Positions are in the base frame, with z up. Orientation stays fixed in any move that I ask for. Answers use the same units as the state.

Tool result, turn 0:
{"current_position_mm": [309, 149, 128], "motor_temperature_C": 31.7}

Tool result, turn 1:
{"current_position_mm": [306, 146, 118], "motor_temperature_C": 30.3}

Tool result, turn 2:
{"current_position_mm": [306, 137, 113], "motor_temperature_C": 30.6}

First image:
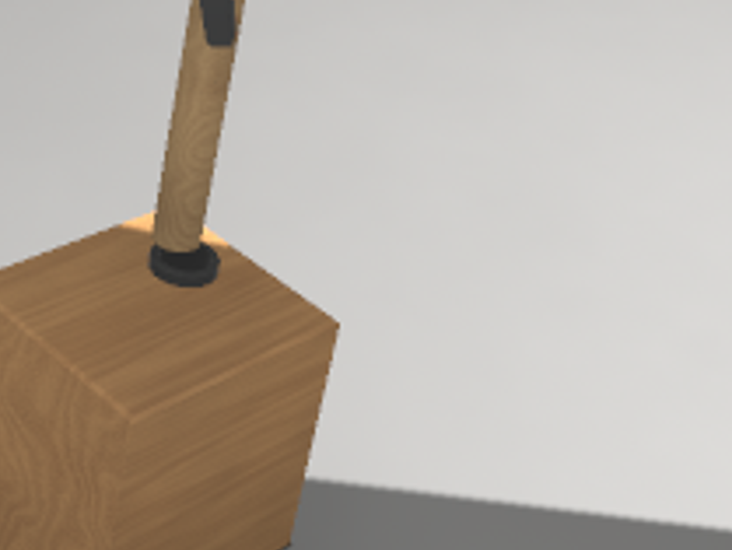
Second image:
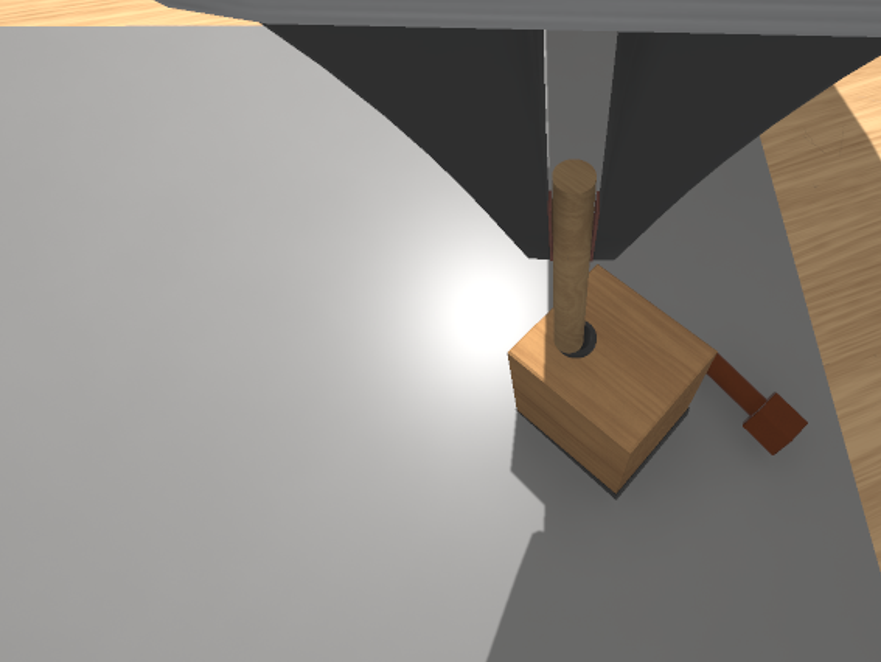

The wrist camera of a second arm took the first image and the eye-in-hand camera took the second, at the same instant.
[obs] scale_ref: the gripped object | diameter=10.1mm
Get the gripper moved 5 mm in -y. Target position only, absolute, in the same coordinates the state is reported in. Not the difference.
[306, 132, 113]

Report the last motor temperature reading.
30.6 C

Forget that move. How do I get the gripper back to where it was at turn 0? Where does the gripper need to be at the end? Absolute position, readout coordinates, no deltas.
[309, 149, 128]
